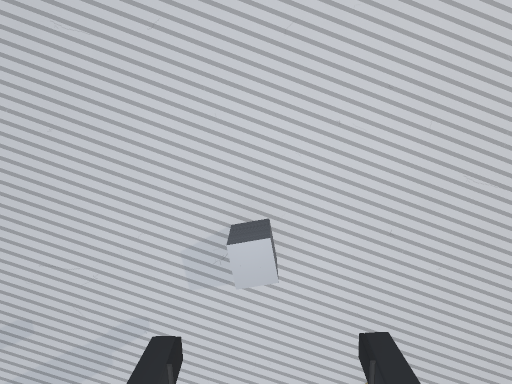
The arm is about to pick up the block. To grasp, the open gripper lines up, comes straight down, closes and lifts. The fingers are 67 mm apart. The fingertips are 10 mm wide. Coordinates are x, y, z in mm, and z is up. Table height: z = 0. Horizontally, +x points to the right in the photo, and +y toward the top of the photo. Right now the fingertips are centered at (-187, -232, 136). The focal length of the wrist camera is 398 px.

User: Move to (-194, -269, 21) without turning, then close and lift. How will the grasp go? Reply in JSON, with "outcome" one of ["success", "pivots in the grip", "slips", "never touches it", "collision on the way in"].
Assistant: {"outcome": "never touches it"}

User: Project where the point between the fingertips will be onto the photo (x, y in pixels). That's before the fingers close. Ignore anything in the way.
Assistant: (256, 288)
